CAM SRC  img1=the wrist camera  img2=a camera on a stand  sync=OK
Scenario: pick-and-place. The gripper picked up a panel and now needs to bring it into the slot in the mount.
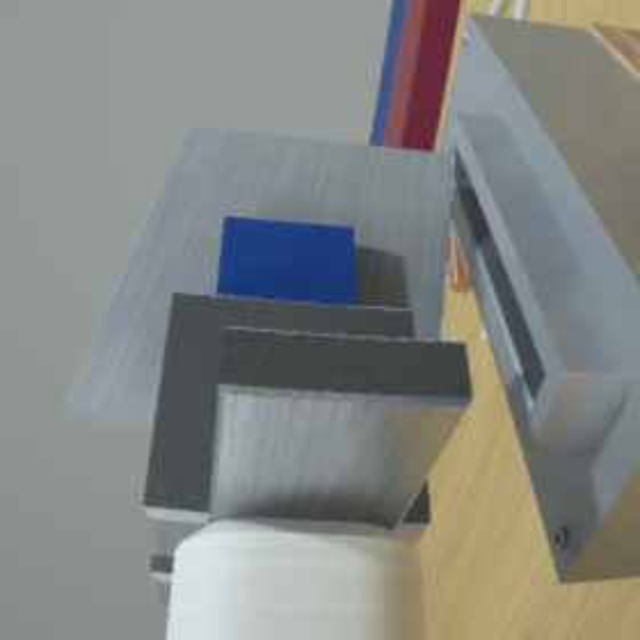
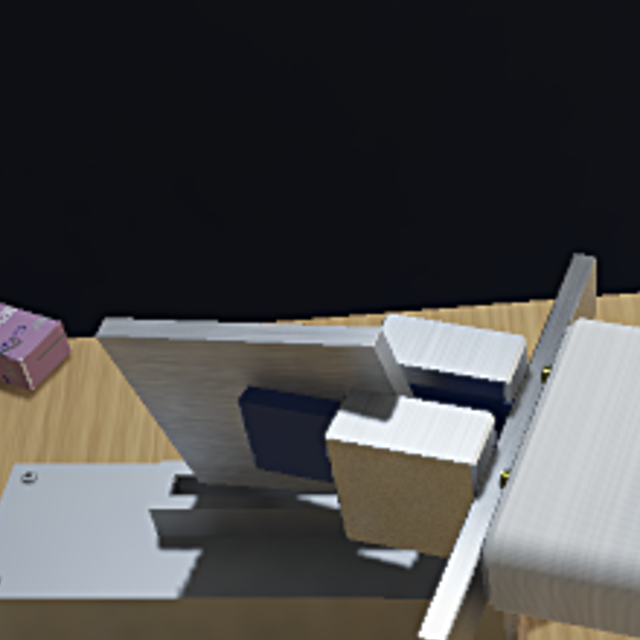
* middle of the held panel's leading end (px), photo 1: [443, 296]
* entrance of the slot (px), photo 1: [486, 251]
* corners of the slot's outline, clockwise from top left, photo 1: [454, 143], [543, 374], [529, 406], [447, 169]
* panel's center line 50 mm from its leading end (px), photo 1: [168, 259]
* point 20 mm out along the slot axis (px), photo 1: [377, 242]
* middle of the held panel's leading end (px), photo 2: [325, 483]
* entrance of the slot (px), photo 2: [310, 485]
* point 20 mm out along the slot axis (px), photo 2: [298, 429]
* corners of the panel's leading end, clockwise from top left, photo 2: [208, 466], [455, 482], [449, 500], [200, 483]
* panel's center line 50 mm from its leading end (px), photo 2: [245, 350]
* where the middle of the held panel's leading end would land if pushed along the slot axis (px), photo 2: [329, 503]
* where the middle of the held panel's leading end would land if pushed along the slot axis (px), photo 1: [484, 299]

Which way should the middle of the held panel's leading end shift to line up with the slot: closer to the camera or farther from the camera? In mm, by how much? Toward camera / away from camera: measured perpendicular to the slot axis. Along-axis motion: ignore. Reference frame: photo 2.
farther, 8 mm

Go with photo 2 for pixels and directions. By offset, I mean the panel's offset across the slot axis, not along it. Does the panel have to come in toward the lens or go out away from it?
out

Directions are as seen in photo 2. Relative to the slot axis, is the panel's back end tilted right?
no

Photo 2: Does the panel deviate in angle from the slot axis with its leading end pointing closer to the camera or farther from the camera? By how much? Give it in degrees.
farther, 3°

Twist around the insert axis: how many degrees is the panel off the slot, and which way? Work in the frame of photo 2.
14°, clockwise

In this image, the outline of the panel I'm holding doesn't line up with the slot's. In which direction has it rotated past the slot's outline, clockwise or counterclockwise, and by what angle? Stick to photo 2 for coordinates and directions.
Clockwise, 14°.
